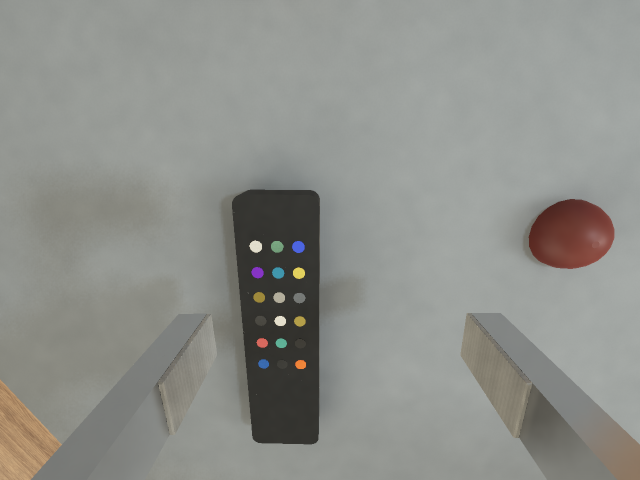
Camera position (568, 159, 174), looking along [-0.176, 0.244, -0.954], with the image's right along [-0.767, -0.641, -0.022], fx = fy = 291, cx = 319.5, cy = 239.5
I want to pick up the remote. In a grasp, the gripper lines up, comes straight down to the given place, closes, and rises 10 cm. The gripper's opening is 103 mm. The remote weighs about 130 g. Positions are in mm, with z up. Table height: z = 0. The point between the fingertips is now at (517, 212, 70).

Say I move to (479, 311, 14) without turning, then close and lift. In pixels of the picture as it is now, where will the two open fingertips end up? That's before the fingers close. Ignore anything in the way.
(210, 407) and (356, 408)

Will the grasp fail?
No

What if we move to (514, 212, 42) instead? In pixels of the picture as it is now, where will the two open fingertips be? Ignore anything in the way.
(239, 304) and (441, 303)

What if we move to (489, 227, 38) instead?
(263, 345) and (451, 345)

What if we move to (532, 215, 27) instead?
(217, 276) and (404, 275)

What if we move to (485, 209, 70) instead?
(278, 370) and (518, 370)

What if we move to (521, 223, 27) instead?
(225, 297) and (408, 296)

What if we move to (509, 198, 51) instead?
(259, 299) and (479, 299)

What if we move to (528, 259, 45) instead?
(166, 350) and (359, 350)

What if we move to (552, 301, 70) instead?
(48, 415) and (264, 416)
